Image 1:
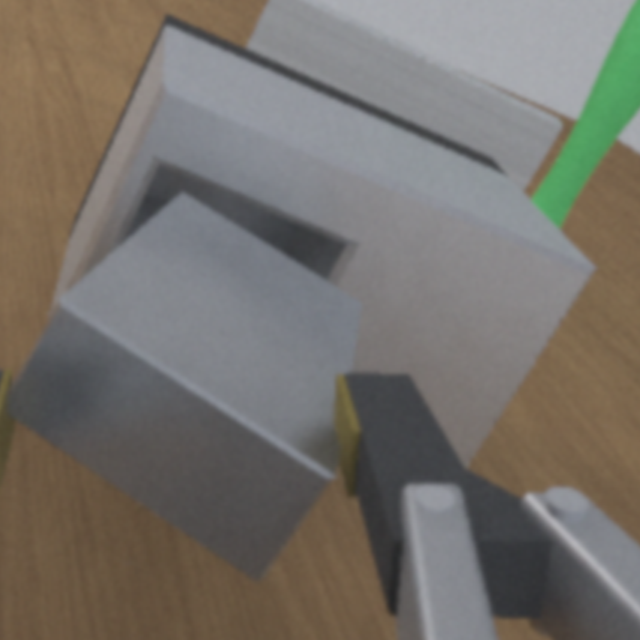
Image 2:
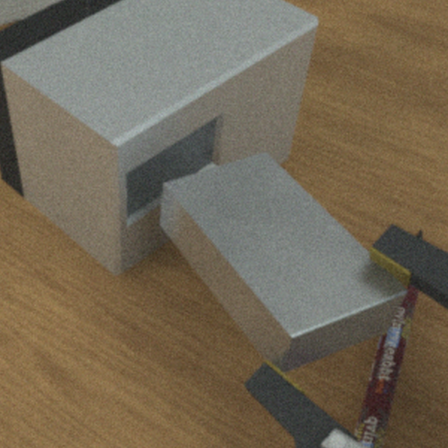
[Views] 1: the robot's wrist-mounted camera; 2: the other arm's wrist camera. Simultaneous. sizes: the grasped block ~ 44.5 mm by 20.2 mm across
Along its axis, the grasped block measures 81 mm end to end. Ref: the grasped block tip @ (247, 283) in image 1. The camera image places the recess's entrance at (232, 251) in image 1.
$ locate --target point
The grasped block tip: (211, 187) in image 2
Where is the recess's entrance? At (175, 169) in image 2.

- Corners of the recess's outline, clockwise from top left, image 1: (158, 166), (348, 247), (302, 331), (117, 254)
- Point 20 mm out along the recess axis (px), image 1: (236, 288)
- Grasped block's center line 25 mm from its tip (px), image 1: (228, 319)
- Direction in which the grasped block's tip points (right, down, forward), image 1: [0.25, -0.16, 0.95]
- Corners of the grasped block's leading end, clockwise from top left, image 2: (163, 183), (263, 152), (254, 191), (160, 222)
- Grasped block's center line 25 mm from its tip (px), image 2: (246, 226)
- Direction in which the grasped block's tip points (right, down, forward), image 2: [-0.41, -0.69, 0.59]
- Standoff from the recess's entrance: 17.6 mm
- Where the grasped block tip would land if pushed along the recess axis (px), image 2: (179, 165)
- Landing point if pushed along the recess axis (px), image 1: (242, 251)
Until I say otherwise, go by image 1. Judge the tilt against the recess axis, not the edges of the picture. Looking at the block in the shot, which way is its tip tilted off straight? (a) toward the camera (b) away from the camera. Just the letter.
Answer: b
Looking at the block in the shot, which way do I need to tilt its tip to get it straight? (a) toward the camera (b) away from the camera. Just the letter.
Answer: a
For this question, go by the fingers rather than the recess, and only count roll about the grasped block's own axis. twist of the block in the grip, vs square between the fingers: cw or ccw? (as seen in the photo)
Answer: cw
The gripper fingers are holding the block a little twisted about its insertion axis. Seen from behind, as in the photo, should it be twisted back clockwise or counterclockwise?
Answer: Counterclockwise
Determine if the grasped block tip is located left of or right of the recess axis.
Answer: Right
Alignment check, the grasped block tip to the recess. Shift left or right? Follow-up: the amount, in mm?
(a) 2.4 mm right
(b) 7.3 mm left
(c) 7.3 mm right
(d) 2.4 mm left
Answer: d
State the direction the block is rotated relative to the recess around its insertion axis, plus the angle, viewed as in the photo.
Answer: clockwise, 4°
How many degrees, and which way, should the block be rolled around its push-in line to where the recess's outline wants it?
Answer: 4° counterclockwise.
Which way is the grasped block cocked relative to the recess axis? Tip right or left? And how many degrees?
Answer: 11 degrees right
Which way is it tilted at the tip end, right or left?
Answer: right
